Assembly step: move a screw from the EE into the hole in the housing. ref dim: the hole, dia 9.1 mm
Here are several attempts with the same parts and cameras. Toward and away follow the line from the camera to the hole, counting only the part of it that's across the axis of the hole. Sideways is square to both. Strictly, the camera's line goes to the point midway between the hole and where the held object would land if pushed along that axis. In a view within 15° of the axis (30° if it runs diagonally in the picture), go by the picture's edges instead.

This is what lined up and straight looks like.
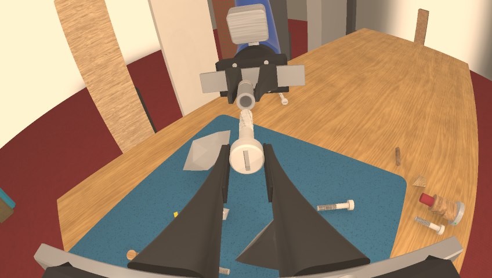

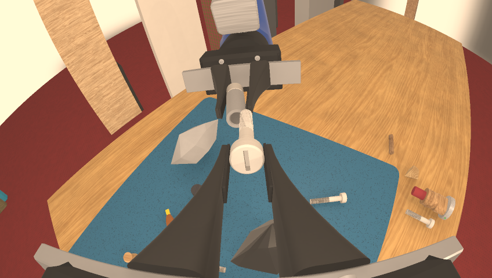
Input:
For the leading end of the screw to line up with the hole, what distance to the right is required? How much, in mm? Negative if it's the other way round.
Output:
-6.1
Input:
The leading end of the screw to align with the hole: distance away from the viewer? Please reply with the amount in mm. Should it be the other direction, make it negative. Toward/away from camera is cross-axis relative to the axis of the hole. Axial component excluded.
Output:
+3.3
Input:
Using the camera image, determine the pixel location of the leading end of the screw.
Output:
(246, 114)
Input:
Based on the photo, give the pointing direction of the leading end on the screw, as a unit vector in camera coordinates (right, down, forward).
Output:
[-0.01, -0.46, 0.89]
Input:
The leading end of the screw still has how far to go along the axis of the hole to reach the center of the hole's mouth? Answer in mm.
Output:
1.6 mm

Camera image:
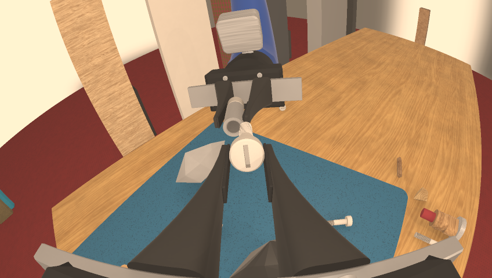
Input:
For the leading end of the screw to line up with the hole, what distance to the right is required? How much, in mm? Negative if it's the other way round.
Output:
-8.1
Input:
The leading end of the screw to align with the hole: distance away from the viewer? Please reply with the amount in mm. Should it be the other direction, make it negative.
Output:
+1.9
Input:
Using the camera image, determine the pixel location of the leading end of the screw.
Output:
(245, 127)
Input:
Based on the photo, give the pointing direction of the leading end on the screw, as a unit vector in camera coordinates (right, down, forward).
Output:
[-0.01, -0.28, 0.96]
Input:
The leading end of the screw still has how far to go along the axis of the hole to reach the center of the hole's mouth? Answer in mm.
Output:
3.1 mm

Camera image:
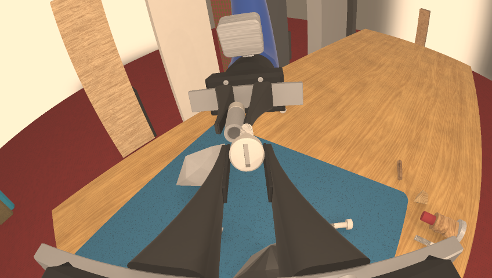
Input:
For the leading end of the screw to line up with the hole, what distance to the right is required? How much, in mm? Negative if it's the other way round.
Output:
-7.9
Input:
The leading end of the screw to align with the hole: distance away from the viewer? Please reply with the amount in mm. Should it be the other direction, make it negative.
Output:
+4.1
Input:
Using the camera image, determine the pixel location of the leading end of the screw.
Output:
(246, 129)
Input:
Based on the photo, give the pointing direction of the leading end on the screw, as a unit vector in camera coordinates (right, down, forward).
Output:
[0.00, -0.25, 0.97]
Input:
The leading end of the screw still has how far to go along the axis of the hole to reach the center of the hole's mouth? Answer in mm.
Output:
1.0 mm

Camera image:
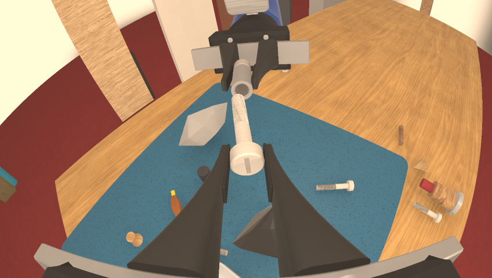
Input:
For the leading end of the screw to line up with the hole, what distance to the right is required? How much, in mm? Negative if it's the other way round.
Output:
+2.5
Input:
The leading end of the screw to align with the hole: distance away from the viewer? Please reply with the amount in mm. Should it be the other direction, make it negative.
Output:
-0.5
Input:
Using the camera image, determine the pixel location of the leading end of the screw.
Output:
(237, 99)
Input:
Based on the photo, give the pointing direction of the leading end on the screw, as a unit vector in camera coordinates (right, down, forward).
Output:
[-0.11, -0.68, 0.73]
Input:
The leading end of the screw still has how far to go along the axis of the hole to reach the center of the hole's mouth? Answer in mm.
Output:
11.0 mm

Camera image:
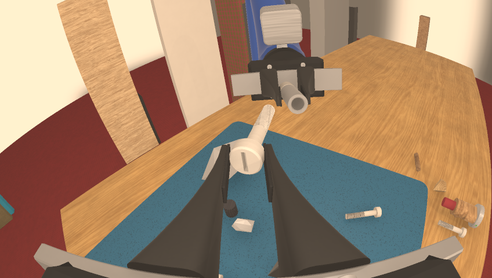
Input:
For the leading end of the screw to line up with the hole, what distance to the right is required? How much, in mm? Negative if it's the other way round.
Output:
+18.6
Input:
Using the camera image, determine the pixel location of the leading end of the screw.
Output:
(268, 109)
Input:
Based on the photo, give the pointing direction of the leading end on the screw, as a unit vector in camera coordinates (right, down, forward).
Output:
[0.28, -0.53, 0.80]
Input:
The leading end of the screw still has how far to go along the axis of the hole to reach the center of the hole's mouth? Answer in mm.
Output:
11.6 mm

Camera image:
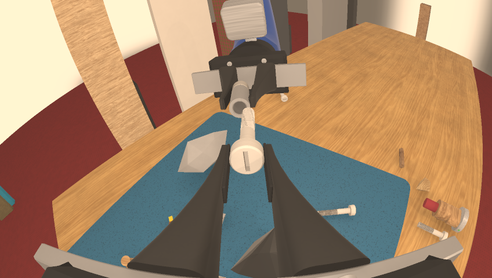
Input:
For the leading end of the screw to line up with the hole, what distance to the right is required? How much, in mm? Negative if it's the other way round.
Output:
-5.6
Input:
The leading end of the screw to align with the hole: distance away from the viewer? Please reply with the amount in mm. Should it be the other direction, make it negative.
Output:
-0.3
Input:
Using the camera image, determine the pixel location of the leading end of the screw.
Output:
(248, 112)
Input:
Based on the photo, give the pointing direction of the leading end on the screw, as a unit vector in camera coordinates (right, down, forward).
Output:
[0.02, -0.49, 0.87]
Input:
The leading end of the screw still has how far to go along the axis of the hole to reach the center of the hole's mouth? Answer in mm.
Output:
7.1 mm

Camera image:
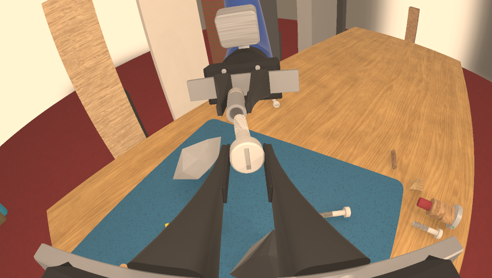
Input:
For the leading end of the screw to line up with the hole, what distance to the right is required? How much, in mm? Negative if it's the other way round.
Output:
-1.9
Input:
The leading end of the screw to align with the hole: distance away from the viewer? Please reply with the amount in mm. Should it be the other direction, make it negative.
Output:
-0.2
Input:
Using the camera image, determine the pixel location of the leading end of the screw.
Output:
(239, 119)
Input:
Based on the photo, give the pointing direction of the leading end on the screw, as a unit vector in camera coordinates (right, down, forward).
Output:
[-0.09, -0.39, 0.91]
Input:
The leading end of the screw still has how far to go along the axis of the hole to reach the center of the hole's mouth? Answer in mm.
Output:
9.6 mm
